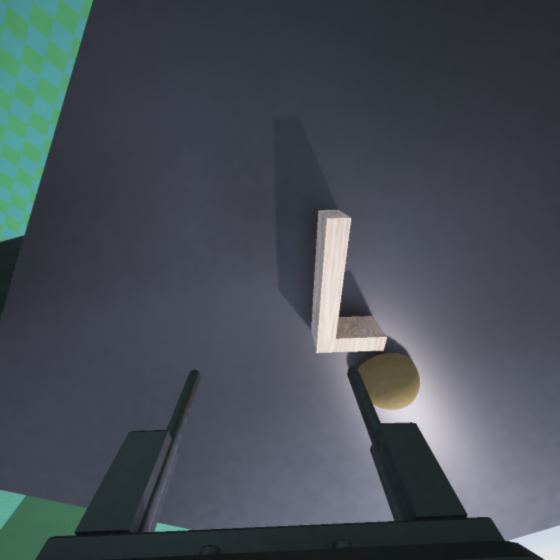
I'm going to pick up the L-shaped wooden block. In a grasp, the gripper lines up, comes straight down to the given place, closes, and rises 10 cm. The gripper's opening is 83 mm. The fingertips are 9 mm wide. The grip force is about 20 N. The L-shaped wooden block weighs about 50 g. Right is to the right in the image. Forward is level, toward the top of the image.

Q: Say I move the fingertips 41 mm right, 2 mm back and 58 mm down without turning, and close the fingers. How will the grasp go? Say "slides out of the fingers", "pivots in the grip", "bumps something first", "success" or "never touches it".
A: never touches it

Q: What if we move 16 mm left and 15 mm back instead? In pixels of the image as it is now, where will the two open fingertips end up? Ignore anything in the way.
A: (178, 392) and (317, 388)

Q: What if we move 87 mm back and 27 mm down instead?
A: (227, 416) and (323, 413)

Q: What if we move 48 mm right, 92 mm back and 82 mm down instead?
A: (281, 368) and (355, 366)

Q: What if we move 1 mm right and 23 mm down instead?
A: (212, 344) and (338, 342)

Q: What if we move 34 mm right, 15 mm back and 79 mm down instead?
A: (266, 311) and (355, 310)

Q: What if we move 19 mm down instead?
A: (209, 349) and (338, 346)

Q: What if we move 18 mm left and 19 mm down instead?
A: (181, 349) and (310, 346)
